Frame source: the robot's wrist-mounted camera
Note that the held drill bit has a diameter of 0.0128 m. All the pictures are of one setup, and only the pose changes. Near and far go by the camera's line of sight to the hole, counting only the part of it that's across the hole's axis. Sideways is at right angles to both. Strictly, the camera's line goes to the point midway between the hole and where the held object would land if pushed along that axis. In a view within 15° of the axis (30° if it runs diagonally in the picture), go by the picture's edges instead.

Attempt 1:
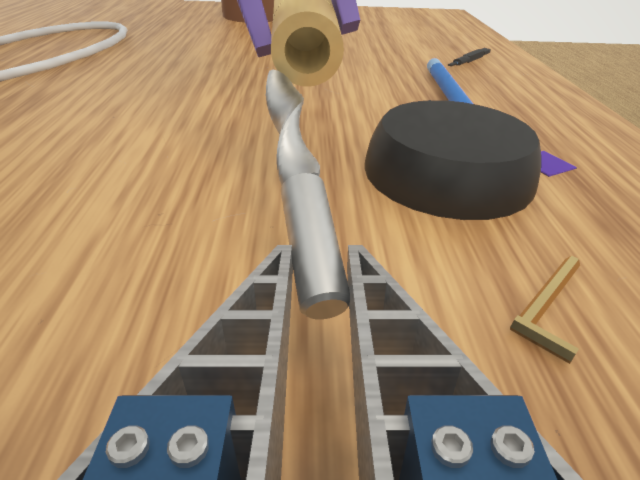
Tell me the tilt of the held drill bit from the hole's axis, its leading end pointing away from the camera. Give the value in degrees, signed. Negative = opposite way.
-12.5
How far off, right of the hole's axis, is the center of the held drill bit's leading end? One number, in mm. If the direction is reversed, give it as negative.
-9.4

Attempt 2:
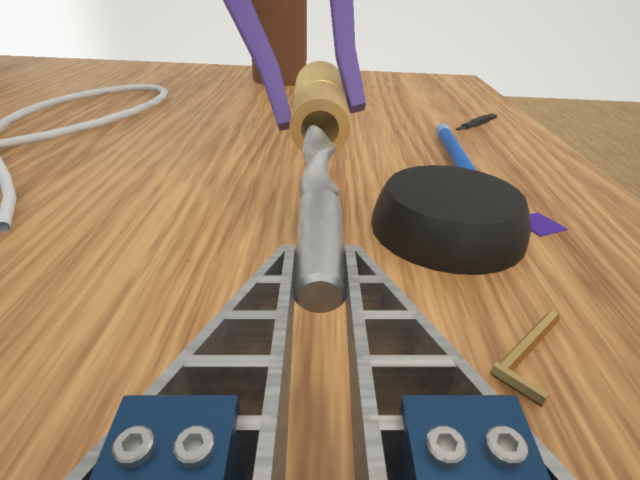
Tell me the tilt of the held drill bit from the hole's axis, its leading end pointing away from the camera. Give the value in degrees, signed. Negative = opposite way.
0.0
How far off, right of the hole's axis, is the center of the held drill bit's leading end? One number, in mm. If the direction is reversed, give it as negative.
0.0

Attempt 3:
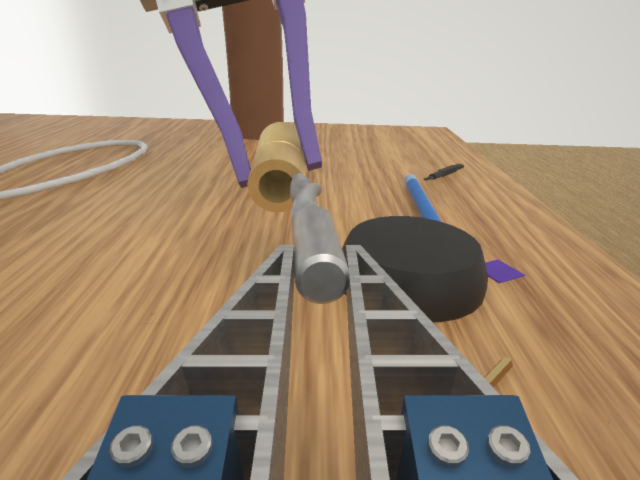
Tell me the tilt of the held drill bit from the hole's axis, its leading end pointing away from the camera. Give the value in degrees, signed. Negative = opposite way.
9.8
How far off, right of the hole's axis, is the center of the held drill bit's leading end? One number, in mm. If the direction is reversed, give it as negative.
11.9

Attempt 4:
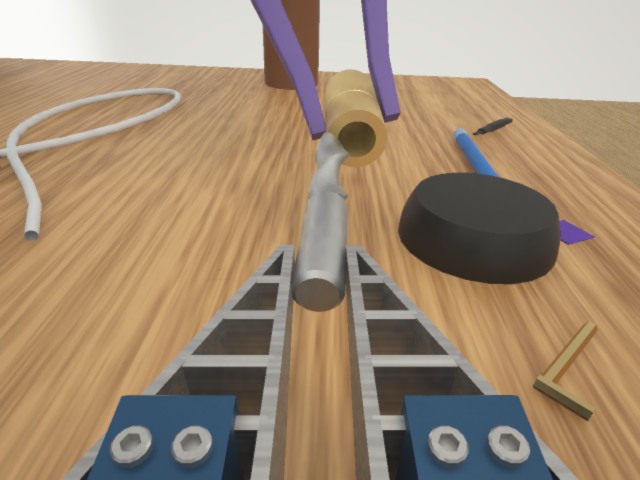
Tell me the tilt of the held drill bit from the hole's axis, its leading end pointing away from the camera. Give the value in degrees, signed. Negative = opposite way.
2.8
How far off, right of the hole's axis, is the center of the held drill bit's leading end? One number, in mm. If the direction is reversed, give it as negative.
-9.4

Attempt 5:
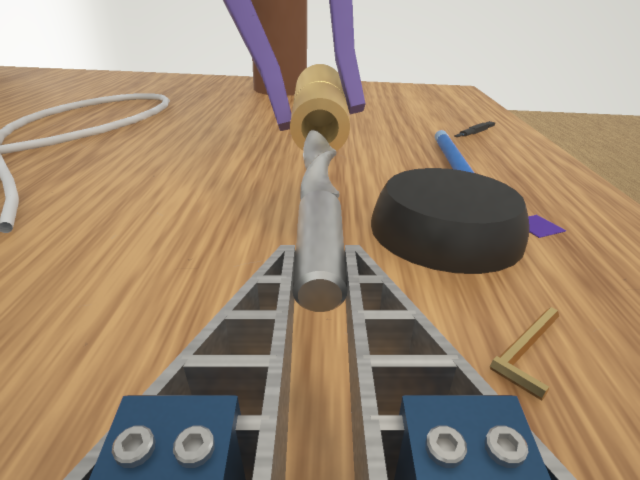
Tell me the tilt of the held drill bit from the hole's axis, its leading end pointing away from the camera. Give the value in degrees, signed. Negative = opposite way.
0.0
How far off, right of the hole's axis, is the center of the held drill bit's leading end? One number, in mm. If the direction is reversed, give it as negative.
0.0

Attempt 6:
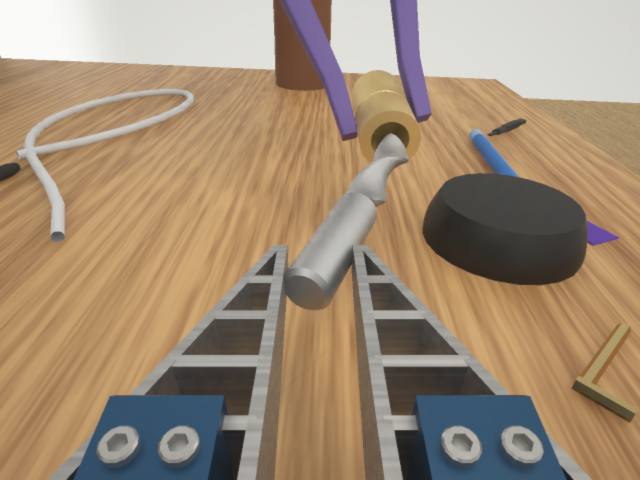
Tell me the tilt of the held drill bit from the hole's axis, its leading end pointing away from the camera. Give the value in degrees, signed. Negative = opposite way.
9.6
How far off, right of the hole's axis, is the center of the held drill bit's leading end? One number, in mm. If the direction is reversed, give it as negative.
1.7

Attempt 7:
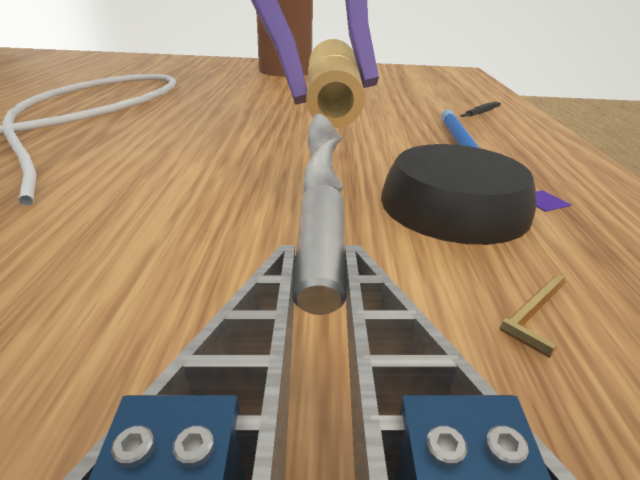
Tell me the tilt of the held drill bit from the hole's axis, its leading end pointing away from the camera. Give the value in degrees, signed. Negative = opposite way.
-3.6
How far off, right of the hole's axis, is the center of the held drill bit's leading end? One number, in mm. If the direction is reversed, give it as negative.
-4.8

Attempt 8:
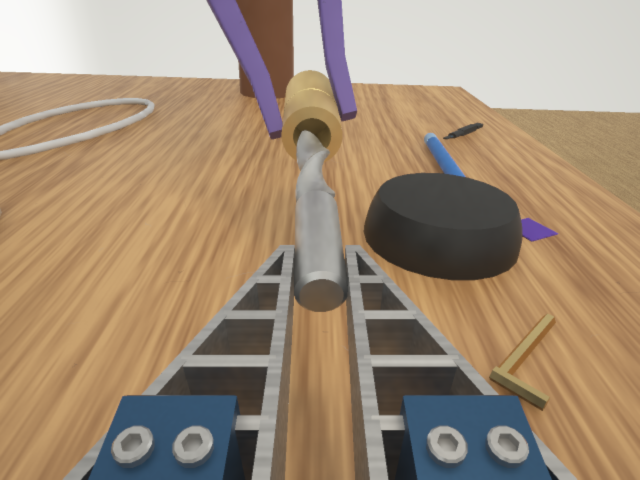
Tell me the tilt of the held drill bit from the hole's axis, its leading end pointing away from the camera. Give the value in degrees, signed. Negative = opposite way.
0.0
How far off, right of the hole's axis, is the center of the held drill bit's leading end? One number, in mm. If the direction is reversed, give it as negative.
0.0
